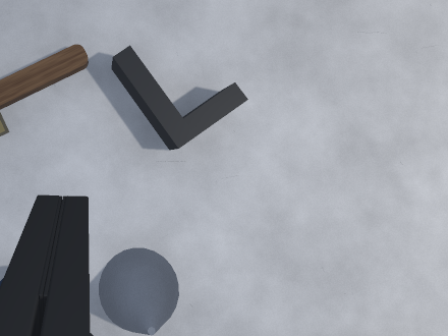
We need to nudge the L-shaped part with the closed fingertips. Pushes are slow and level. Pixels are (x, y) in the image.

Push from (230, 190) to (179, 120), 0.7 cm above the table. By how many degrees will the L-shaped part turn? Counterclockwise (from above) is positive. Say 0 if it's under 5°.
0
